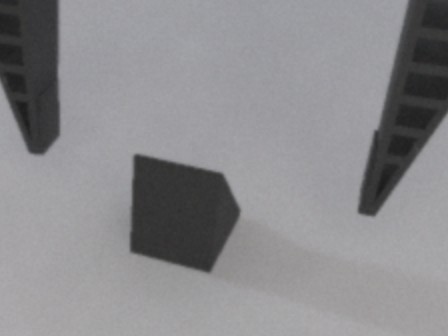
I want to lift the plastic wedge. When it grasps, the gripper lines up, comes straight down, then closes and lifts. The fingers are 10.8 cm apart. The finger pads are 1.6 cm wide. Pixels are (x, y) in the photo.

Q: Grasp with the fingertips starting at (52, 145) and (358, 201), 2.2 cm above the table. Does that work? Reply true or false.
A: false
